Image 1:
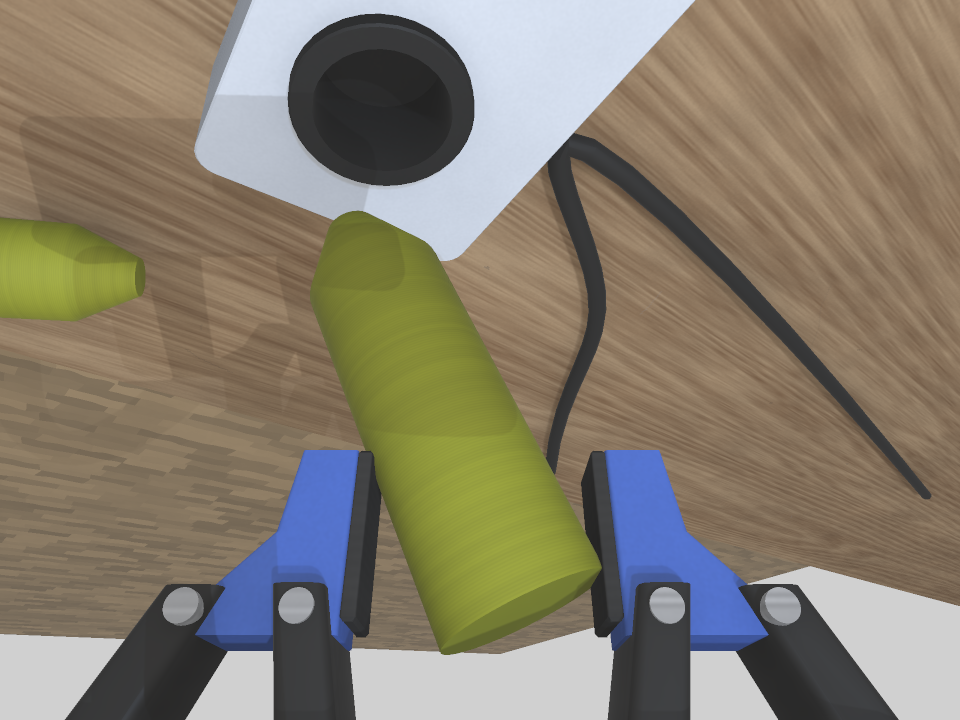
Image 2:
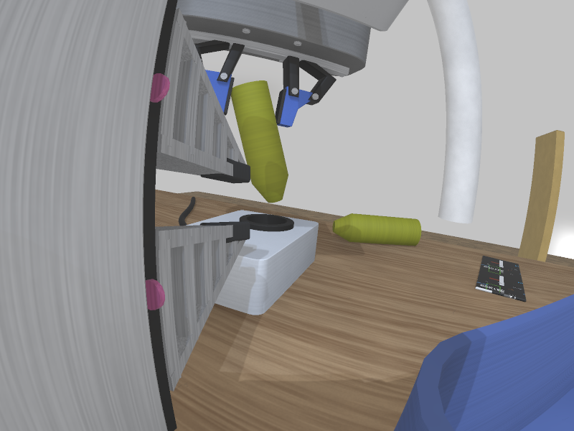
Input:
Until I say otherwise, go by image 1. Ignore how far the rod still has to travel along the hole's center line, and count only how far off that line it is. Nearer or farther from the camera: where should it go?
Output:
nearer
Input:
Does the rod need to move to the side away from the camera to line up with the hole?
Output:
No
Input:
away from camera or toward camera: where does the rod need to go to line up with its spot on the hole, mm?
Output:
toward camera, 21.6 mm
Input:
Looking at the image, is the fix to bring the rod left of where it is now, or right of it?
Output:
The fix is to bring it right.
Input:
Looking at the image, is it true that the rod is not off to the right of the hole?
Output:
Yes
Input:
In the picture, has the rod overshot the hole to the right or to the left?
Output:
It has overshot to the left.
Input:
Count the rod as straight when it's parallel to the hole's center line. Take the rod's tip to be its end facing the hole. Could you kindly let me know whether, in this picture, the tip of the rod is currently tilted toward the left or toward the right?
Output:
The tip is tilted toward the left.
